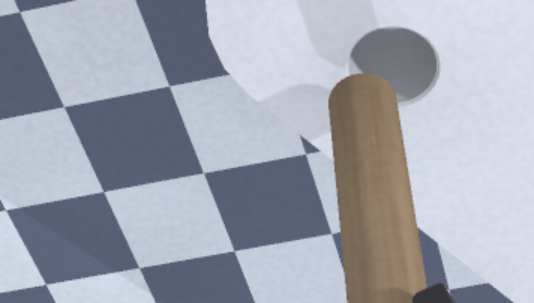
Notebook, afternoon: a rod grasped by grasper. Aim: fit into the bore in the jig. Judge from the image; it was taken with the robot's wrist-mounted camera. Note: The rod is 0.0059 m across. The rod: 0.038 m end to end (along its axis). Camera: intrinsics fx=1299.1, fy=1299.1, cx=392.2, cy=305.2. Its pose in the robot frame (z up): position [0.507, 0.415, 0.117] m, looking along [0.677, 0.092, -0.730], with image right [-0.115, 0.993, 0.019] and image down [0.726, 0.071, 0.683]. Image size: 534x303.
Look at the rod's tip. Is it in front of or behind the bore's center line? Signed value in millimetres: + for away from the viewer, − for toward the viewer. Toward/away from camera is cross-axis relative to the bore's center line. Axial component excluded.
2
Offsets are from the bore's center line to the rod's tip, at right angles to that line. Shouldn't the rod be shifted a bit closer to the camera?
Yes
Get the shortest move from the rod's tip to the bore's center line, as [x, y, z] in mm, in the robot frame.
[-2.0, 2.5, 0.0]
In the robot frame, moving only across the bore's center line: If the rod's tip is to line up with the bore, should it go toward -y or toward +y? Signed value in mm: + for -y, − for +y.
-2
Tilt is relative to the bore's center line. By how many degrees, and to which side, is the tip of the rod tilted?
4° to the left
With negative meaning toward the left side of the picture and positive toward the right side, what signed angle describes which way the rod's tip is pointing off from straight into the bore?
-4°
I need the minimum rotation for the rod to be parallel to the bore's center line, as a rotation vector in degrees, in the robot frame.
[4, 0, 0]
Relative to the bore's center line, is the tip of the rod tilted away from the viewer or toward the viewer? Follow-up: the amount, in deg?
0°
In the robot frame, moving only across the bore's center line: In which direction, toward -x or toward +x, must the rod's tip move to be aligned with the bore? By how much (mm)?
2 mm -x
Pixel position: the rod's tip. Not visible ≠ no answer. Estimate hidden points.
(362, 102)
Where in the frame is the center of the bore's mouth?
(392, 67)
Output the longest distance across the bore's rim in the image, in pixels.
89
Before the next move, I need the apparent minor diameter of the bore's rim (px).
75
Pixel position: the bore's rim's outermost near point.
(392, 29)
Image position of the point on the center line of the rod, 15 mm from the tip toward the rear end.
(376, 211)
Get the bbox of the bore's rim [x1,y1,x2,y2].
[348, 29, 436, 104]
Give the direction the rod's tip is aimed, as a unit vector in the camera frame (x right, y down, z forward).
[-0.09, -0.69, 0.72]
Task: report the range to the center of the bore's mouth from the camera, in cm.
11.5 cm
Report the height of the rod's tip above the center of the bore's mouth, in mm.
3
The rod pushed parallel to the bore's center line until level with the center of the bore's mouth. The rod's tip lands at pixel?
(362, 84)
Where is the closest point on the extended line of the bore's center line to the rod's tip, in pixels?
(393, 85)
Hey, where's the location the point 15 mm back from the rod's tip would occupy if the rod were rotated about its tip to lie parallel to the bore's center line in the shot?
(362, 211)
